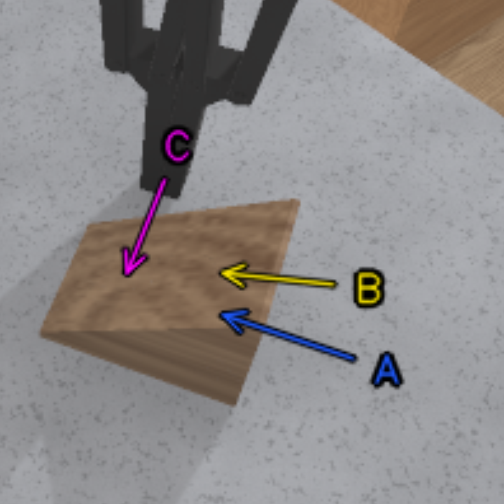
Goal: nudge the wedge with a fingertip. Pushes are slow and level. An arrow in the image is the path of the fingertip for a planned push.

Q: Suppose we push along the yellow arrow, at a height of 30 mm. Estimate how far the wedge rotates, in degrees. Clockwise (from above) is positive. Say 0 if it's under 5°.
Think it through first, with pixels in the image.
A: The push goes from (333, 284) to (223, 273).
In the image, it goes mostly left.
The center of mass is at (190, 294). Projected to the push's height, it's at (196, 270).
The push's line passes through the center of mass.
Pushing left, through the center of mass, slides it with almost no turn.
Answer: 0
